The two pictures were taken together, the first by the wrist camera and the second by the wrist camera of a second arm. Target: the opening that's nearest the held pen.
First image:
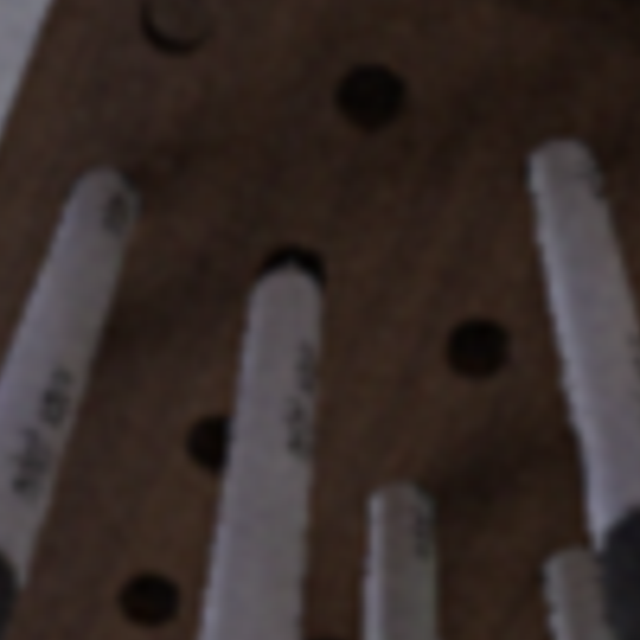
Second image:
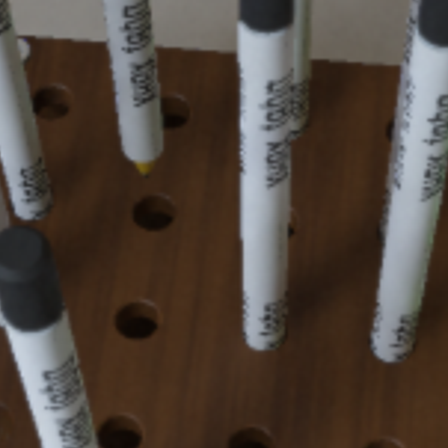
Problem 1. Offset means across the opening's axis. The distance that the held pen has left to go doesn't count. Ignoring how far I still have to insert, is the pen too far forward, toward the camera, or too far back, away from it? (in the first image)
It's too far forward.

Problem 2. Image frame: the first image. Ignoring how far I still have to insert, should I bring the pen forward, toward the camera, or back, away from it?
I should bring it back.
